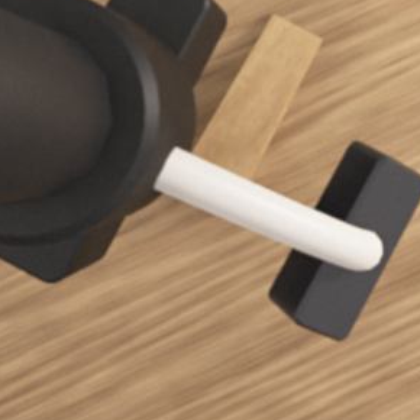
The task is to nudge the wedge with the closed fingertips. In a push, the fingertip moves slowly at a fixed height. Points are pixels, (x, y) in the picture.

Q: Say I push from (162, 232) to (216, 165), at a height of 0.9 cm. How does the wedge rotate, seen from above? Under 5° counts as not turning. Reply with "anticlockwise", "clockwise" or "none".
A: none
